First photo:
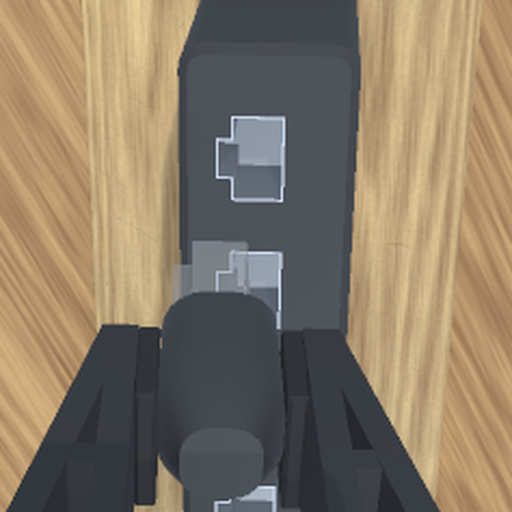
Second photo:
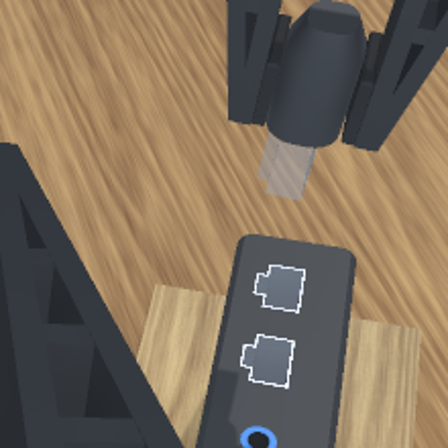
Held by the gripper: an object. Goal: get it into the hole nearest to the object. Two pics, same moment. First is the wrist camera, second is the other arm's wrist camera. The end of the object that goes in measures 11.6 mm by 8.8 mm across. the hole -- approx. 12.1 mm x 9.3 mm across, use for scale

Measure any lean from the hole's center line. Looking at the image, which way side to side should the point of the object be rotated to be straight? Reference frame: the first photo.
Right
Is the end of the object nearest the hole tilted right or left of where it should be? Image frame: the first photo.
left
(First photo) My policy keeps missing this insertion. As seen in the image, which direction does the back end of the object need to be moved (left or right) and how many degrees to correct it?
Left, 5 degrees
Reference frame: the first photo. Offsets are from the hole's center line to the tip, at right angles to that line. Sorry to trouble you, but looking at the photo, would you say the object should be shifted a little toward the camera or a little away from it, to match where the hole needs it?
toward
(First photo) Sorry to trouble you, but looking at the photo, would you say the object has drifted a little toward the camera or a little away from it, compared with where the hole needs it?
away
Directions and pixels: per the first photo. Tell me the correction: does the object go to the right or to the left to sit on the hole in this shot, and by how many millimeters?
To the right, 3 millimeters
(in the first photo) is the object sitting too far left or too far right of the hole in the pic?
too far left
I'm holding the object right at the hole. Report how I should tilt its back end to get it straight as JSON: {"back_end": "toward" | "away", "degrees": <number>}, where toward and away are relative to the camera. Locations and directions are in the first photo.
{"back_end": "toward", "degrees": 3}
